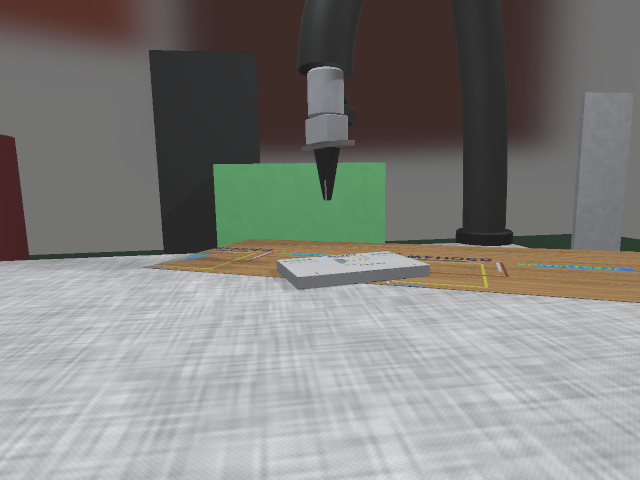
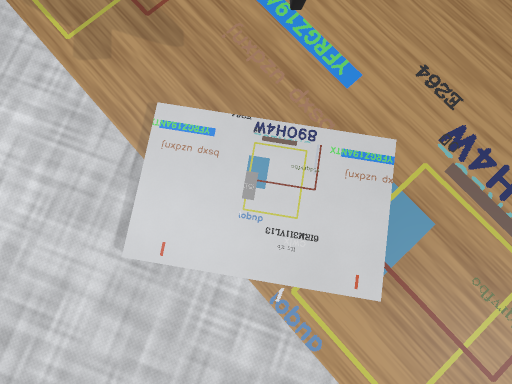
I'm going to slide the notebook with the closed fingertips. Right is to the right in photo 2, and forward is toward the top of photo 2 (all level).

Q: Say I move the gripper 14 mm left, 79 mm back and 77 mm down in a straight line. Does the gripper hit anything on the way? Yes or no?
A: Yes
